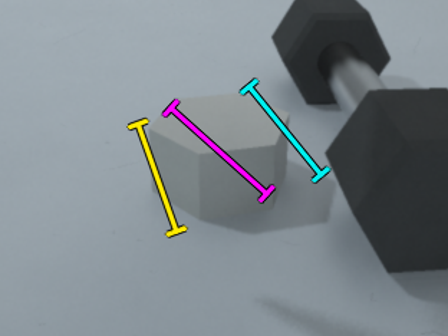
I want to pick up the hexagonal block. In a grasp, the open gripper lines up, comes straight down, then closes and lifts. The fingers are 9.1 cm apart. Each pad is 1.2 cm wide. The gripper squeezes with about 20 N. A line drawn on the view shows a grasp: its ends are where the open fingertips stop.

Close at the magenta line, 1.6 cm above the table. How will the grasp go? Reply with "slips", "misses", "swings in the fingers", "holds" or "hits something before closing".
holds
